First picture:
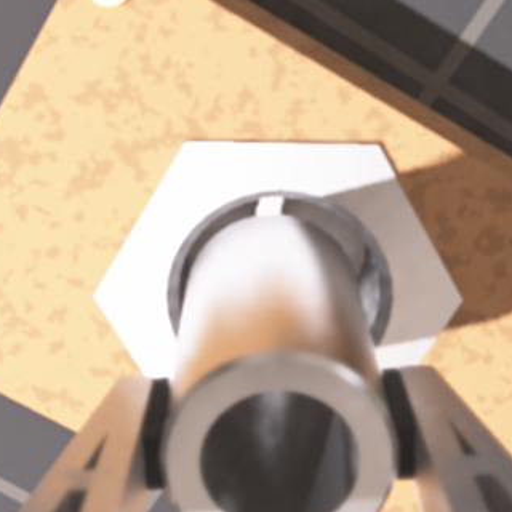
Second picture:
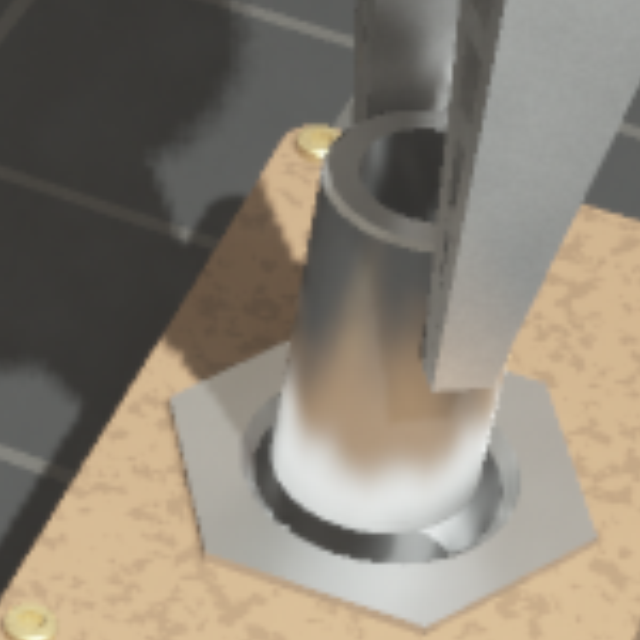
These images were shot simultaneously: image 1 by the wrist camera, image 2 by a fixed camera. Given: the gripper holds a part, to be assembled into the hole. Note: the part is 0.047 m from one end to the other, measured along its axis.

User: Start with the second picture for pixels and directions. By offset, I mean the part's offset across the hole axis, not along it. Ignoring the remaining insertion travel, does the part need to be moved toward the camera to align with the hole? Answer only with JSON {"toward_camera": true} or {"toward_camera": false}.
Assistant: {"toward_camera": false}

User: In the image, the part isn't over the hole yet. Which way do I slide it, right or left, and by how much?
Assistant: Right, 0.8 mm
